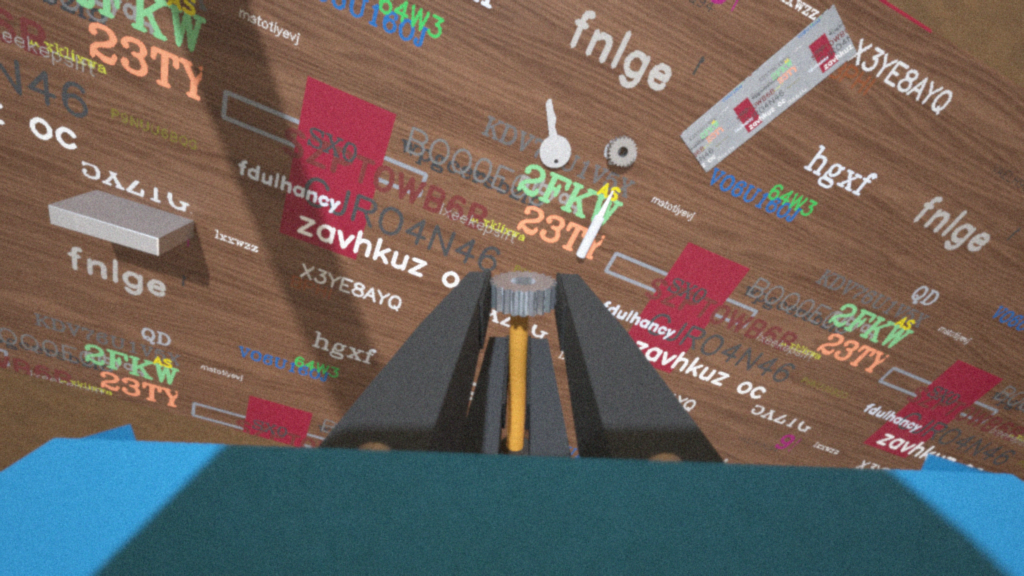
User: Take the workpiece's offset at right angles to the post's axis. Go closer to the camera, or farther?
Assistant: Farther.
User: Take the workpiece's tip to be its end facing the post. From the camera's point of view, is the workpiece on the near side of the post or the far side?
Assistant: The near side.
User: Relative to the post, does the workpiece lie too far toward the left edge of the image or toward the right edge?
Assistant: It lies too far toward the right edge.
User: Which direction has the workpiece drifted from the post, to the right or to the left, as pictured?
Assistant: It has drifted to the right.
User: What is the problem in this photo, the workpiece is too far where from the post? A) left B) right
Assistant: B
